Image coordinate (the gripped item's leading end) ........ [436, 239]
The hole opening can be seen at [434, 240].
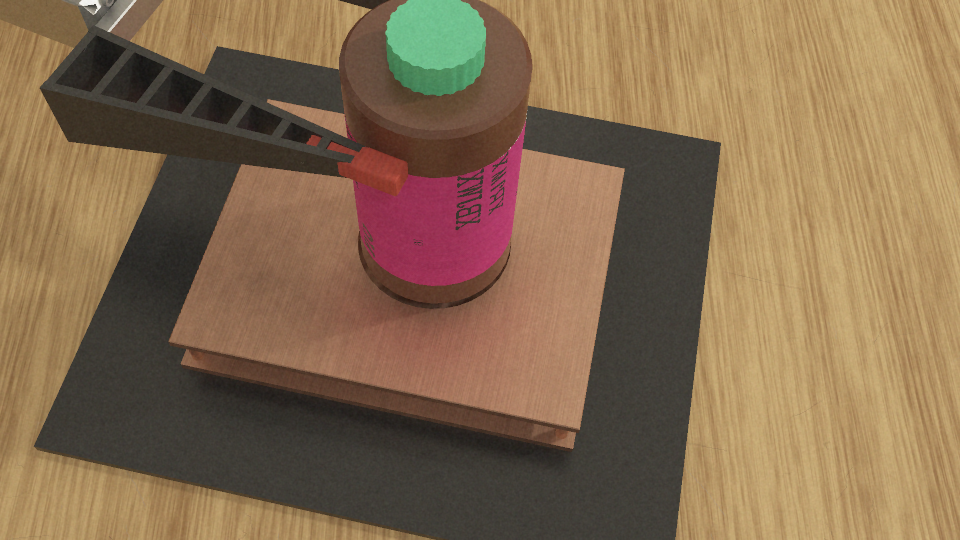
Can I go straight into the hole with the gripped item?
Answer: Yes. It's lined up and straight, so slide it straight in.

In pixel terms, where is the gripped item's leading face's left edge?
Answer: [366, 239]

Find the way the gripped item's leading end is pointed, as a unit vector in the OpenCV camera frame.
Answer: [-0.04, 0.49, 0.87]

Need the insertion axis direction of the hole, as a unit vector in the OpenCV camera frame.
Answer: [-0.04, 0.49, 0.87]

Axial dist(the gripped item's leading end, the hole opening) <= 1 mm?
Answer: Yes

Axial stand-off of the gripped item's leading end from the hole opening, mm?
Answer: 0.2 mm

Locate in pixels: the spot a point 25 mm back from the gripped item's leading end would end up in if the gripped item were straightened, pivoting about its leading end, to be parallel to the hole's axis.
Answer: [436, 206]

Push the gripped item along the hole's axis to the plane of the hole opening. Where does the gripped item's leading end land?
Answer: [436, 240]
